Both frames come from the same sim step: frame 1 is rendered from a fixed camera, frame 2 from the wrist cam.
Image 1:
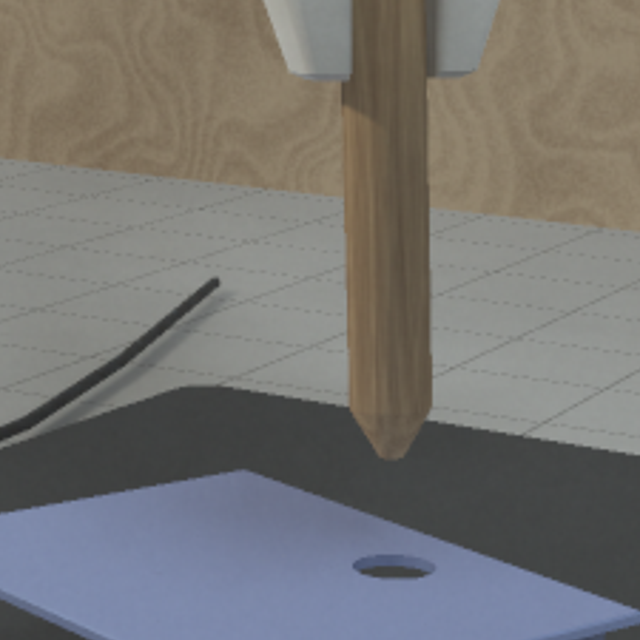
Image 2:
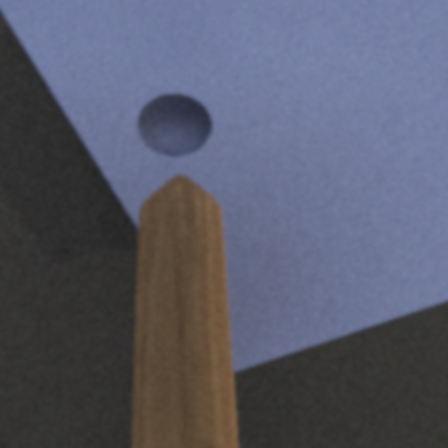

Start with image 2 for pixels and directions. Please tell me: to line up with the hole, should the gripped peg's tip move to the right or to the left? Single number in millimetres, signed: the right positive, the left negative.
-1.2
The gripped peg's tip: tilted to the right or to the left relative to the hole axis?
left
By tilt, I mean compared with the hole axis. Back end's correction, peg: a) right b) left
b
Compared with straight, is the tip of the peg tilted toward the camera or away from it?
The tip is tilted 6° toward the camera.
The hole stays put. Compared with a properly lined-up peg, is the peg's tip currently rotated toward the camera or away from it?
The tip is rotated 6° toward the camera.
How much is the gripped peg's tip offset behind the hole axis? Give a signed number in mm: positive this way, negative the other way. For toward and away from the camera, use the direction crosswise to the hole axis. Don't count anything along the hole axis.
-0.9
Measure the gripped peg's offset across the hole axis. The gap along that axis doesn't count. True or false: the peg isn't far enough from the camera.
True
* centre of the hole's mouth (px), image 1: (394, 566)
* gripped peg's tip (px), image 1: (391, 457)
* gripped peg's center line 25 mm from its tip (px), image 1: (388, 287)
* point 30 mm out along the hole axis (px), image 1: (401, 372)
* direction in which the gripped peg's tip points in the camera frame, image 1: [0.02, 0.97, 0.25]
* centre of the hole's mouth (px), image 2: (174, 125)
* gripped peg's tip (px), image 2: (180, 183)
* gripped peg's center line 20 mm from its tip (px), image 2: (181, 281)
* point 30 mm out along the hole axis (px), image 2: (170, 240)
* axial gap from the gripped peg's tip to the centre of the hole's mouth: 17.4 mm
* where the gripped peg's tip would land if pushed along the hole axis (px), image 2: (181, 121)
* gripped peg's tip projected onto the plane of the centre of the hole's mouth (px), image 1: (388, 568)
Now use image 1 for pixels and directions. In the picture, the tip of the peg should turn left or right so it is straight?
left
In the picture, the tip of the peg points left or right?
right
